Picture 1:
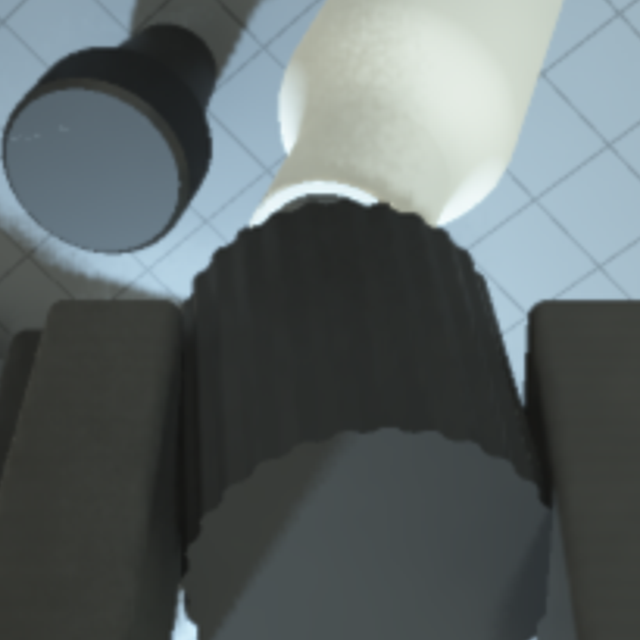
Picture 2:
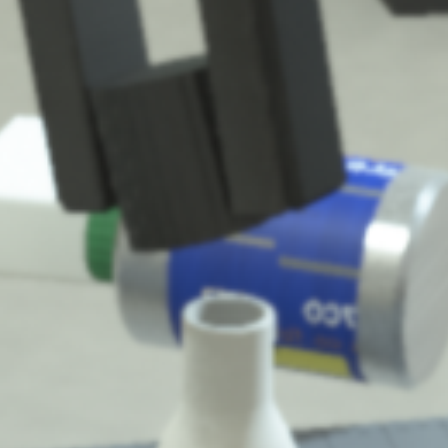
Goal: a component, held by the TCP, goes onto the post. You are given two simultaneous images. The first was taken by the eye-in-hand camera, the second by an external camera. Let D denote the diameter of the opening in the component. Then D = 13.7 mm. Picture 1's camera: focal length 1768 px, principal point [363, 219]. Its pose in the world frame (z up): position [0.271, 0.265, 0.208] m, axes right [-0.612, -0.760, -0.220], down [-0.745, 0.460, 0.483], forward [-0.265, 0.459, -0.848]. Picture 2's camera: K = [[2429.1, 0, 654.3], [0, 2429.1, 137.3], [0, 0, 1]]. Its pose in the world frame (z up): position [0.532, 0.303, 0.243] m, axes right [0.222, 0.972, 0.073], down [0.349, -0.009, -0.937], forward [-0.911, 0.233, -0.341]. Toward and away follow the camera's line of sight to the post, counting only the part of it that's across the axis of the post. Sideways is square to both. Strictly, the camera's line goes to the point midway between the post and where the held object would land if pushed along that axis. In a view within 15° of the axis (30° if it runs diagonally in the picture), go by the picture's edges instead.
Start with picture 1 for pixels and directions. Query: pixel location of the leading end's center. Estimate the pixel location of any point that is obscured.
[336, 335]
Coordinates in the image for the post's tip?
[331, 256]
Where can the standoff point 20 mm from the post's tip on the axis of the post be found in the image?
[249, 431]
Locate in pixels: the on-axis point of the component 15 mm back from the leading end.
[361, 495]
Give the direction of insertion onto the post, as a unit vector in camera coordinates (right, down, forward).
[0.22, -0.48, 0.85]
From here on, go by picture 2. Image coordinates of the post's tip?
[228, 312]
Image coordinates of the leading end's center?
[203, 230]
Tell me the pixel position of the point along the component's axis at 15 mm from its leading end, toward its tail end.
[175, 118]
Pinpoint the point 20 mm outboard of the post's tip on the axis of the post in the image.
[230, 169]
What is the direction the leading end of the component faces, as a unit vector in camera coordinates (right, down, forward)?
[0.20, 0.96, 0.18]
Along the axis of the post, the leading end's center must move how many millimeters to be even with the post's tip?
11 mm
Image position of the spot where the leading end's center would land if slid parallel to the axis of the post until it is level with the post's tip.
[202, 310]
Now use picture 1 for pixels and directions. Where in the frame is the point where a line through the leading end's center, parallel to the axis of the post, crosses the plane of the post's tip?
[376, 243]
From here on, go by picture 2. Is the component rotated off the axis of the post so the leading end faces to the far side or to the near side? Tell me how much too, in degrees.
12° to the near side
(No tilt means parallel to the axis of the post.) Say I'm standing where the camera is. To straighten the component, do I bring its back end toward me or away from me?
Toward
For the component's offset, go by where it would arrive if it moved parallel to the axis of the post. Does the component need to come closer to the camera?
Yes.
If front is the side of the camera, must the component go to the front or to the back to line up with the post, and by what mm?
To the front, 1 mm.
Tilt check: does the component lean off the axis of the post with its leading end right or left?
Right
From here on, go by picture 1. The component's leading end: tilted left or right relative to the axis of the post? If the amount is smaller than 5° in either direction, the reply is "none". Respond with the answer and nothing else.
Left
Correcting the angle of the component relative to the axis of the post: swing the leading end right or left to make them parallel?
Right
